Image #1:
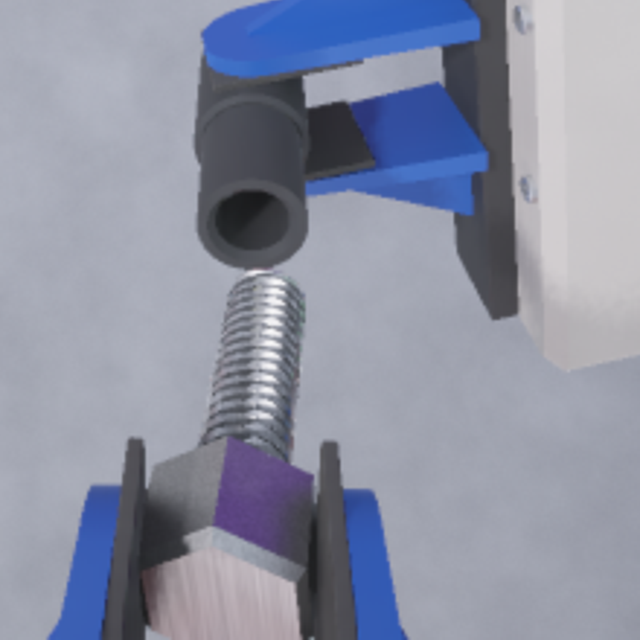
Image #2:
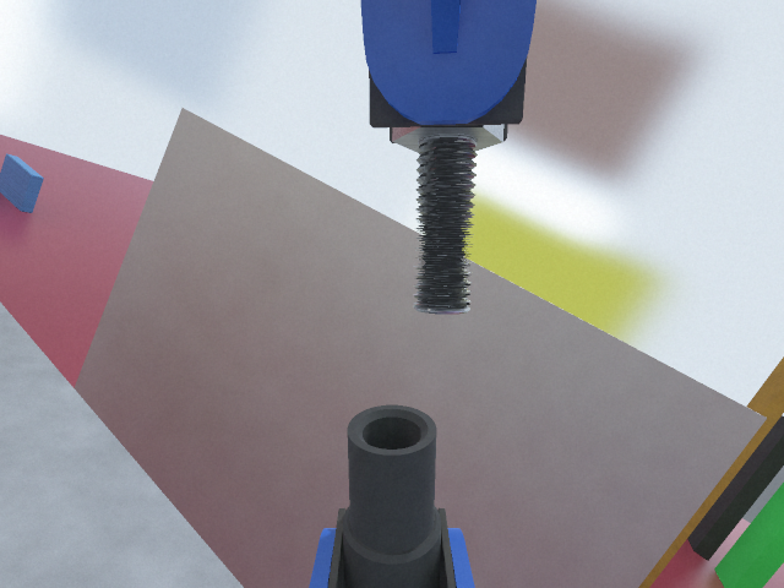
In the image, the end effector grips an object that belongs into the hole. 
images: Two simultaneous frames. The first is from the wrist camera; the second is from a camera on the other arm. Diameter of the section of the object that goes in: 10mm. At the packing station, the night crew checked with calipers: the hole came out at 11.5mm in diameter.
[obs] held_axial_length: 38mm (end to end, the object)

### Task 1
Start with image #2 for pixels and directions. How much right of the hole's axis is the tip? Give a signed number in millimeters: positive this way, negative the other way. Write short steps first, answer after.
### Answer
Tip at (441,310), hole at (392,427)
Gap along the axis ≈ 24.3 mm
Pushed straight in, it lands at (437,436)
Its miss has a component of 45.8 px right
Scale that way ≈ 5.31 px/mm
Offset = 45.8 / 5.31 = 8.6 mm
Final answer: 8.6

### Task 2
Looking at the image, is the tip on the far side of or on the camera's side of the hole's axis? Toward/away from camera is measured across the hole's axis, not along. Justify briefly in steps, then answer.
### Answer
Image #2: tip at (441,310), hole at (392,427)
Image #1: tip at (267,297), hole at (252,225)
Let g be the gap along the axis, d the offset away from image #2's camera, and s the offset to the right in image #2
s ≈ 8.6 mm
In image #2 it looks 19.0 mm out along the axis: 0.85 g + 0.53 d - 0.03 s = 19.0
In image #1 it looks 1.8 mm across the axis (right is positive): -1.0 d - 0.07 s = 1.8
Solving: g = 24.2 mm, d = -2.4 mm
Final answer: camera's side

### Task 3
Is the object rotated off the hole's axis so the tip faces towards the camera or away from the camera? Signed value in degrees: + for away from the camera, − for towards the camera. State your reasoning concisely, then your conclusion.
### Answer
If it were straight, the object would be seen about 74° from end-on
It's seen about 82° from end-on
Its back end leans 82 - 74 = 8° away from the camera, so its tip points towards the camera
Final answer: -8

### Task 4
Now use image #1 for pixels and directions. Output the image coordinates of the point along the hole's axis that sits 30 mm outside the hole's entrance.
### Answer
(254,387)

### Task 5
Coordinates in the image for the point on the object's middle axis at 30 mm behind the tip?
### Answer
(233,525)

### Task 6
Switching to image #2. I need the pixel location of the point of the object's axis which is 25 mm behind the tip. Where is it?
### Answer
(446,159)

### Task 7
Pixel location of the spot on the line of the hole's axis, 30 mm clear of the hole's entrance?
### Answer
(392,273)

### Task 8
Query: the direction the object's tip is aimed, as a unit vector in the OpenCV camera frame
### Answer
[-0.02, 0.99, 0.11]

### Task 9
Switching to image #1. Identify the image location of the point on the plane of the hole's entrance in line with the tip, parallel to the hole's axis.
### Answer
(264,177)

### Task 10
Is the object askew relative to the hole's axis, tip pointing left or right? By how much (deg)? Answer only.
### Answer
right, 7 deg

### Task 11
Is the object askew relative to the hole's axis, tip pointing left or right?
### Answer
right
